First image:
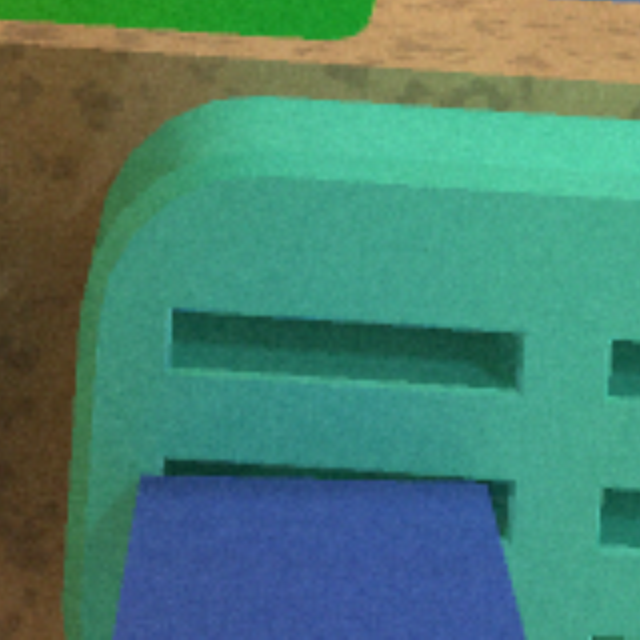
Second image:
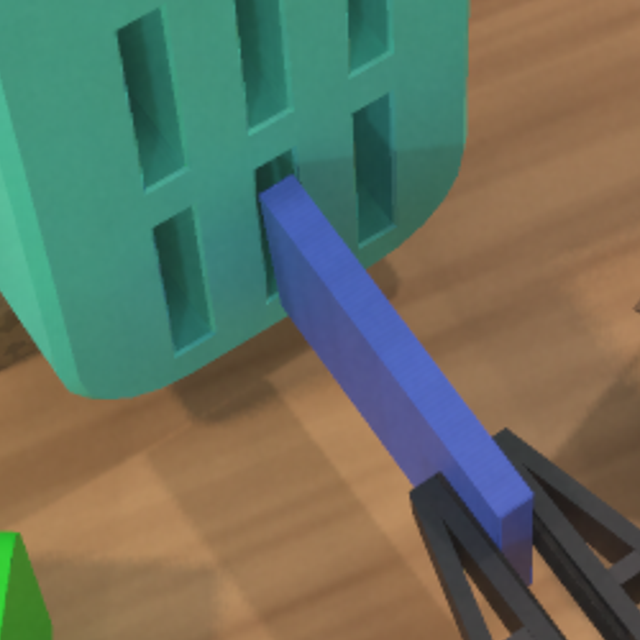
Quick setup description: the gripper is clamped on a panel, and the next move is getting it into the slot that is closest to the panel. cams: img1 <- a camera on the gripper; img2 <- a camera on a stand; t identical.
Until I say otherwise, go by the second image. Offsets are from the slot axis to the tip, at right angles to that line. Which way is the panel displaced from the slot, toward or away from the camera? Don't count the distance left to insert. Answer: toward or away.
away
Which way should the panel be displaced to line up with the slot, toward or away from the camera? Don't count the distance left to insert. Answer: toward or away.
toward
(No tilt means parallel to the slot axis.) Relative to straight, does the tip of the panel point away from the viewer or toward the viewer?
toward
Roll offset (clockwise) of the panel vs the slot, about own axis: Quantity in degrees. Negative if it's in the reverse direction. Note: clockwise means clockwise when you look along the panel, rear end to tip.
-4
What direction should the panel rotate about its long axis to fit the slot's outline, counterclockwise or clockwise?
Clockwise
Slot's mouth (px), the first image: (335, 501)
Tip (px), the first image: (312, 503)
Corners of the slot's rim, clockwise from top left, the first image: (163, 461), (510, 484), (507, 541), (159, 517)
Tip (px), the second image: (285, 241)
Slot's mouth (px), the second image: (281, 227)
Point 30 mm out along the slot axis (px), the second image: (470, 478)
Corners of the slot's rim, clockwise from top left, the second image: (255, 170), (293, 149), (305, 279), (270, 299)
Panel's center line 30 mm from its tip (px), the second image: (474, 495)
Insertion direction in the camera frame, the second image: [-0.57, -0.71, 0.42]
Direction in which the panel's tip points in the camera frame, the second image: [-0.57, -0.72, 0.39]
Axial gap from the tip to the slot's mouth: 1 mm
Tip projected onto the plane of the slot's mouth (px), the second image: (282, 236)
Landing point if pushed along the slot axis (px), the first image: (311, 498)
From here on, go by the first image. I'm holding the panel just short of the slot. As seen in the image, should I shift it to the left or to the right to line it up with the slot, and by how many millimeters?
To the right, 2 mm
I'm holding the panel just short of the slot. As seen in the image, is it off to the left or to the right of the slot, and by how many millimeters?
To the left, 2 mm
